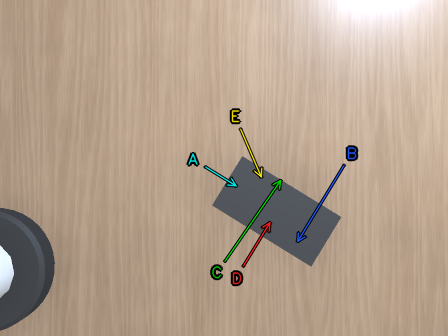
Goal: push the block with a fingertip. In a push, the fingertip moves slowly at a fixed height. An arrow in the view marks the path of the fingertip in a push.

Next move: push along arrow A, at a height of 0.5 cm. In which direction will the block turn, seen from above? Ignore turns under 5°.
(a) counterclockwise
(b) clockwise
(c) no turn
c

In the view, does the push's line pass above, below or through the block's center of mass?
Through it

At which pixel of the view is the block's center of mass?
(274, 209)

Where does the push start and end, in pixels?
From (205, 166) to (235, 185)
